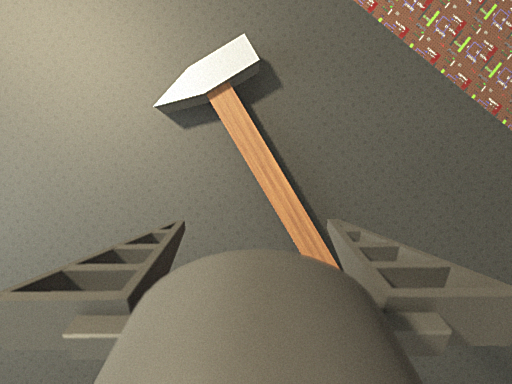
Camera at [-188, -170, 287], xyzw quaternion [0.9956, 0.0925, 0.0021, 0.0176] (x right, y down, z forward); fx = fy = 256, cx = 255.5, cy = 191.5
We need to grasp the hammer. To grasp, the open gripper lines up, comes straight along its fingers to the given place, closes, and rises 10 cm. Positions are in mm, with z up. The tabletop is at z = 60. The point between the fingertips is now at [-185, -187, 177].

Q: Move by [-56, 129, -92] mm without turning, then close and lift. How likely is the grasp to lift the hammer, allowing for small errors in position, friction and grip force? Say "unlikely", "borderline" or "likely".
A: unlikely

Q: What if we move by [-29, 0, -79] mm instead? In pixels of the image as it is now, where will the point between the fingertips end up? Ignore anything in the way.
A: [217, 199]

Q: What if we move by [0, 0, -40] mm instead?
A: [256, 213]

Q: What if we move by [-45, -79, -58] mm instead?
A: [168, 314]

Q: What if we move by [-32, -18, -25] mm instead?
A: [189, 239]

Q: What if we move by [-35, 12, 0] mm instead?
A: [180, 180]

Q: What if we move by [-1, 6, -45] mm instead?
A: [255, 202]

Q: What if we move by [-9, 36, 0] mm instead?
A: [250, 137]
